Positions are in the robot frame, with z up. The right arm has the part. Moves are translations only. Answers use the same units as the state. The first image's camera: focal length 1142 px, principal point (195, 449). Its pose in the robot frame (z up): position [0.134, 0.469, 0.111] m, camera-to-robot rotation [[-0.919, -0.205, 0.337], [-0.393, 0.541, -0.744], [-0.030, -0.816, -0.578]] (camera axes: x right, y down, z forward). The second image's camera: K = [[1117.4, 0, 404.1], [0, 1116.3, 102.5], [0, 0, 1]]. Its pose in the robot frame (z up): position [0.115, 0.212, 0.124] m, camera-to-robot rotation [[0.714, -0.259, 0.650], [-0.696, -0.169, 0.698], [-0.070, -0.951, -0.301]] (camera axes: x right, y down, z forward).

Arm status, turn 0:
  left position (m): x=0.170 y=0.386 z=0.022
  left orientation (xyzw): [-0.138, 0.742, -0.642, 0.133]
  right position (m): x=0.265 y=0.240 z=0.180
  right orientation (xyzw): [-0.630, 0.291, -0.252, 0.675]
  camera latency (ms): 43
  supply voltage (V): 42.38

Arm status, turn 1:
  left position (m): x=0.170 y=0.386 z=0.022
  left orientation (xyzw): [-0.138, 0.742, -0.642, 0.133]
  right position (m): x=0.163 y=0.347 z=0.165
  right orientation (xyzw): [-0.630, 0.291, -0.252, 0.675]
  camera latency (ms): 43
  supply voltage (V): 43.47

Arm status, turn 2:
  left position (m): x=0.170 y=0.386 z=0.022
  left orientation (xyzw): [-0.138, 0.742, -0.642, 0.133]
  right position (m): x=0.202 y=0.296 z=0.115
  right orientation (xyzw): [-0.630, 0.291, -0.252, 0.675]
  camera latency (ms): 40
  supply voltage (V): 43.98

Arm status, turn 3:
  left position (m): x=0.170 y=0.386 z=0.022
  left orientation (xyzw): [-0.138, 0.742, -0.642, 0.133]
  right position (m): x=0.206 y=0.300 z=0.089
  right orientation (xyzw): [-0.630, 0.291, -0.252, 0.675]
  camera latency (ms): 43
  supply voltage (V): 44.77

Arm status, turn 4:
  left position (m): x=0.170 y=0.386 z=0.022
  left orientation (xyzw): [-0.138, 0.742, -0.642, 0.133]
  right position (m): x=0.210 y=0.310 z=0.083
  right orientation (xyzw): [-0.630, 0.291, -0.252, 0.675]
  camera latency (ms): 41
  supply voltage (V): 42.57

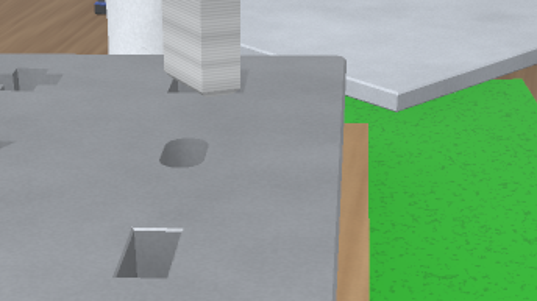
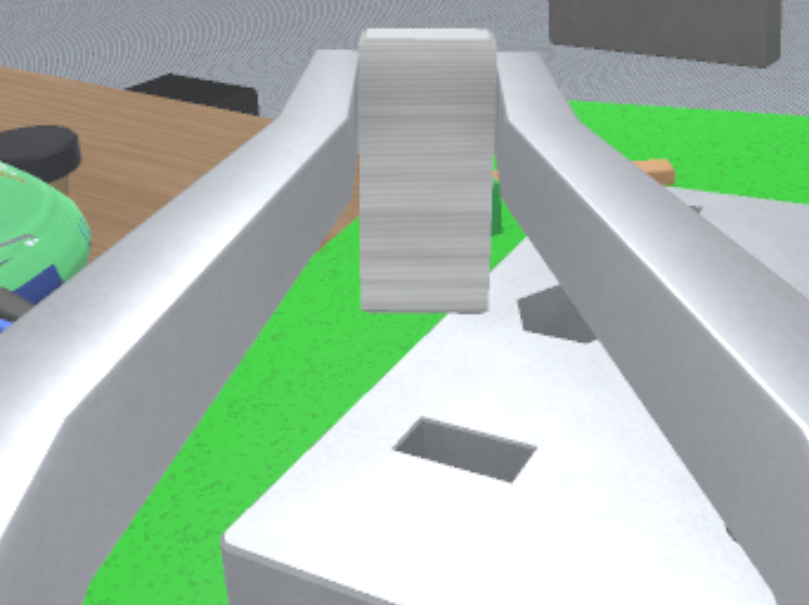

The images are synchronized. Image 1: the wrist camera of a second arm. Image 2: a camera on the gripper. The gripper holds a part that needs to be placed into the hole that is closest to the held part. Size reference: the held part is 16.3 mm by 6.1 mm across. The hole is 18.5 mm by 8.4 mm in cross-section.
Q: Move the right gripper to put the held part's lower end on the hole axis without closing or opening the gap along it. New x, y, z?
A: x=0.219 y=0.313 z=0.083

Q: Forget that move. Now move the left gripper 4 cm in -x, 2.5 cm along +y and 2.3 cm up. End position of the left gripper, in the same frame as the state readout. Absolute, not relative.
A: x=0.130 y=0.411 z=0.045
